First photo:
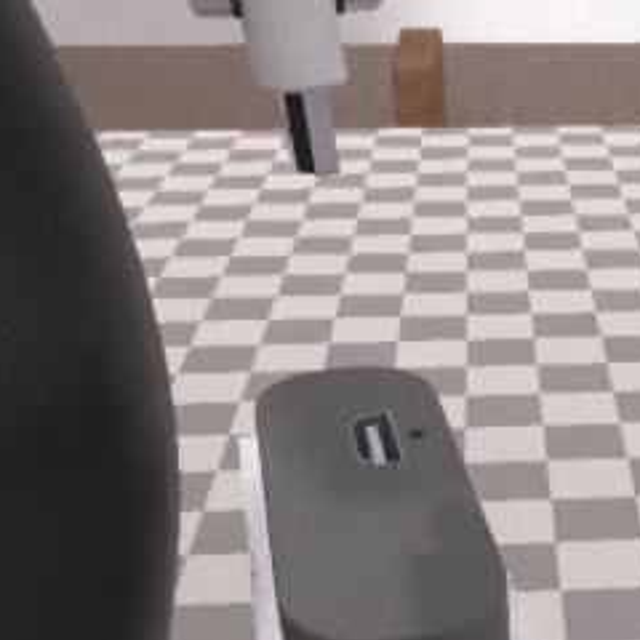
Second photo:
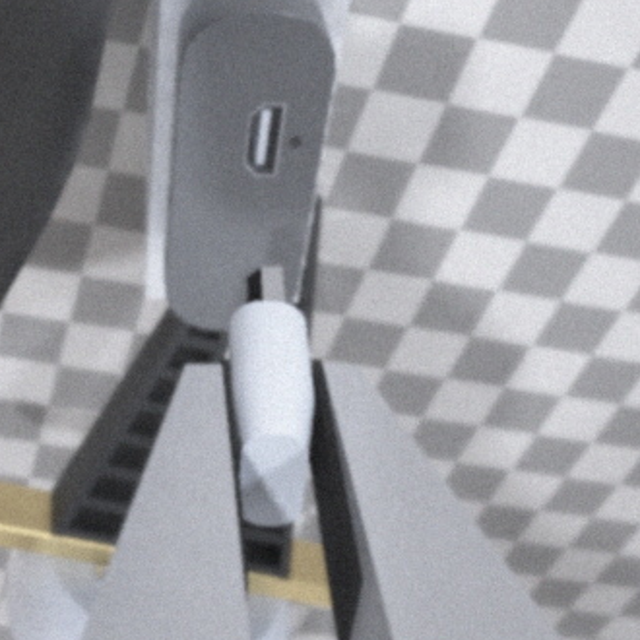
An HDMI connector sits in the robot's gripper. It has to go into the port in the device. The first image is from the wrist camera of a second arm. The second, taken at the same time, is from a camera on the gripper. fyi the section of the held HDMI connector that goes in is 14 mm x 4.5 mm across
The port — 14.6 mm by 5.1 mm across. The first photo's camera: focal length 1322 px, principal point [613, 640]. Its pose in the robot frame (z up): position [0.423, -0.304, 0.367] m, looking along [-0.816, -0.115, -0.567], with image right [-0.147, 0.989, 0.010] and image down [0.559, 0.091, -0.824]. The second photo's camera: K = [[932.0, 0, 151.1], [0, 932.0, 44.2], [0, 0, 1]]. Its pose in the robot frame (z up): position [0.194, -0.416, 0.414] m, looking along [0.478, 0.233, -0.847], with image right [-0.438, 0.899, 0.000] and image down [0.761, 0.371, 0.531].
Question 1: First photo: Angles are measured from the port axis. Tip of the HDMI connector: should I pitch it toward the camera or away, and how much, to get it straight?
Away, 3°
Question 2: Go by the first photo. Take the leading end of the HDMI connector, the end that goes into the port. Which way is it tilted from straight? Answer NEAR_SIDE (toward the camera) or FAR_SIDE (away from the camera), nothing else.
NEAR_SIDE
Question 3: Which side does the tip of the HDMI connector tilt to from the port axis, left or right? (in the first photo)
Right
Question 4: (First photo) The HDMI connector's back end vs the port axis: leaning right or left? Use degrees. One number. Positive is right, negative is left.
-4
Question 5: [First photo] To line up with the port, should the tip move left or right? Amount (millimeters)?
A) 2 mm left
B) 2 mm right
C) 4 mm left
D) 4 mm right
D
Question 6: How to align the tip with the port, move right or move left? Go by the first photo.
Right
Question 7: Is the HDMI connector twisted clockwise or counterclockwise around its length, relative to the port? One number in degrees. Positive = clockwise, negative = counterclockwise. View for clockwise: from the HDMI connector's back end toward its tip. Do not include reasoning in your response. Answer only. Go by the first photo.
-2
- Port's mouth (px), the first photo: [375, 438]
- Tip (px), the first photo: [313, 162]
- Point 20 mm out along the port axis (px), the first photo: [360, 289]
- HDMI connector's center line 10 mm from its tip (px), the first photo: [296, 69]
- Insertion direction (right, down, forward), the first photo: [-0.01, 0.82, 0.57]
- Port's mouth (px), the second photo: [263, 140]
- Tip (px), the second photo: [261, 304]
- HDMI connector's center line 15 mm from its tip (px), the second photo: [266, 394]
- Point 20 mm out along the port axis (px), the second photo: [277, 223]
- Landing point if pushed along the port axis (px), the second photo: [240, 142]
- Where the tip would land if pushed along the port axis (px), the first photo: [345, 443]
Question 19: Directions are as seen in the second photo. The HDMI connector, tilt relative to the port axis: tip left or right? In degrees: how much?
Right, 3°
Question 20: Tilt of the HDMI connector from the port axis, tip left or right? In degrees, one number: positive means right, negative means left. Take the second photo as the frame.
3
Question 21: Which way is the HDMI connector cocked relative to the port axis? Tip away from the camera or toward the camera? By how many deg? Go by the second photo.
Away, 4°
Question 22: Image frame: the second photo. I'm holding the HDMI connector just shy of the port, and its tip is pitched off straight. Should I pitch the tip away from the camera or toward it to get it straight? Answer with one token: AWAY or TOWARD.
TOWARD
